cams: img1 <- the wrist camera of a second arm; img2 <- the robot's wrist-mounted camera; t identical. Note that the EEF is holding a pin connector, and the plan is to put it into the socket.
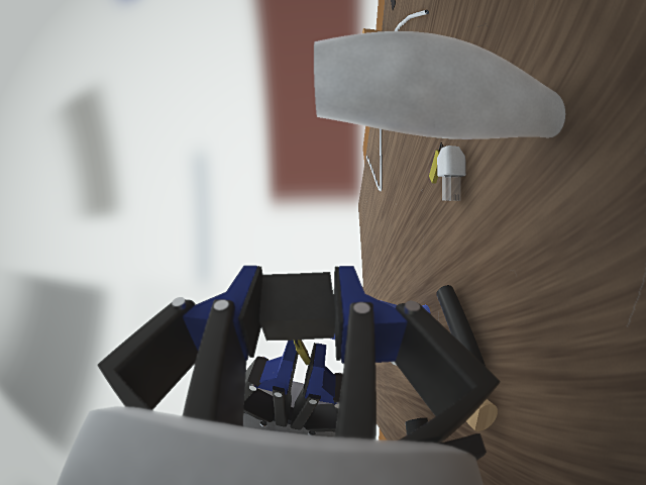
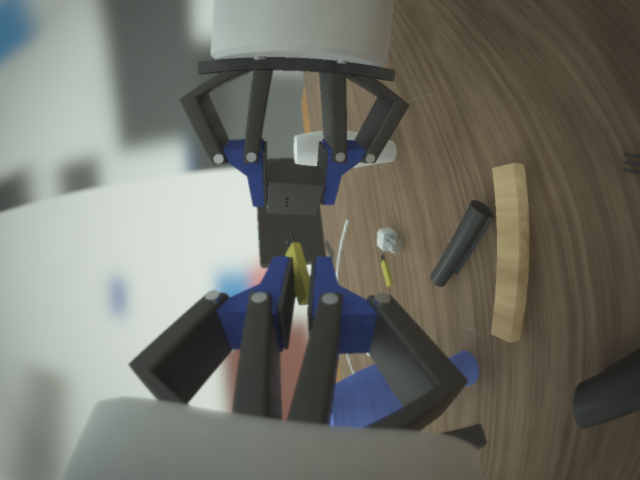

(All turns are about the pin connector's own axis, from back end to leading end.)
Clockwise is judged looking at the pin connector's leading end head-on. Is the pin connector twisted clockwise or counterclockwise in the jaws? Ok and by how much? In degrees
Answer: counterclockwise, 28°
